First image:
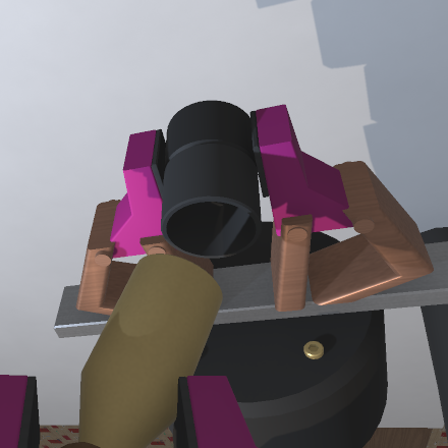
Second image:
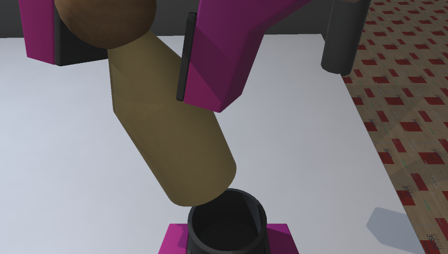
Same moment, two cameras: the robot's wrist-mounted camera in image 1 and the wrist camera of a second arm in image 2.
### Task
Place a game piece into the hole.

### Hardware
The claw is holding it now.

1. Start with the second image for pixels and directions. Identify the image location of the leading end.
[201, 178]

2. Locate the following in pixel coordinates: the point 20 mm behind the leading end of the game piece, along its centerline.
[168, 115]

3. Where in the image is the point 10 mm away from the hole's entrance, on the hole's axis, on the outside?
[226, 195]

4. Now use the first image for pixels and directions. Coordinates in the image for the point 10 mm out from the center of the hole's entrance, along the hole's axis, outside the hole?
[210, 267]

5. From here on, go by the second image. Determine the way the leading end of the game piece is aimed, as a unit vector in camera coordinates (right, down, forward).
[0.33, 0.79, 0.52]

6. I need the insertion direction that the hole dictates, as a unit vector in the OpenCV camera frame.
[0.02, 0.78, 0.62]

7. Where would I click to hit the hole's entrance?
[227, 218]

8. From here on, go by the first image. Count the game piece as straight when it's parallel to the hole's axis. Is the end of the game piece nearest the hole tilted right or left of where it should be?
right

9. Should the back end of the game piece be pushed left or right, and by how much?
Right, 19°

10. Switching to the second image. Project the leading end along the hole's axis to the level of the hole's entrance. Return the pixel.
[205, 212]

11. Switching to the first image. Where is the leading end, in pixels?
[179, 282]

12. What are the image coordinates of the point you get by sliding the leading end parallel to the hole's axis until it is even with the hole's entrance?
[181, 228]

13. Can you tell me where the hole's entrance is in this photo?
[210, 230]

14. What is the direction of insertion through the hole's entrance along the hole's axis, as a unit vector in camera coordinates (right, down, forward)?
[0.11, -0.76, 0.64]

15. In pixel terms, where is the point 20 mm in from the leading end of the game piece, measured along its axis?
[142, 364]

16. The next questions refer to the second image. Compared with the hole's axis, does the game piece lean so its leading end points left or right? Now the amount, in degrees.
18 degrees right

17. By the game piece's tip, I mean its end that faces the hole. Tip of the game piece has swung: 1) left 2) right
2
